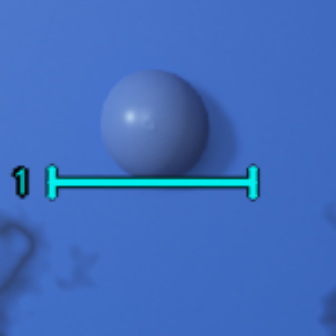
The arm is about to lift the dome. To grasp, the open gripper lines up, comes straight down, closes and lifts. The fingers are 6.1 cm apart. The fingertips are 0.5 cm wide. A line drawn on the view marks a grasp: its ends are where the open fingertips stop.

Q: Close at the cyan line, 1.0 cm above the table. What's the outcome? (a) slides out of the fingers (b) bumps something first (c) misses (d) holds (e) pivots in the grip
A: c
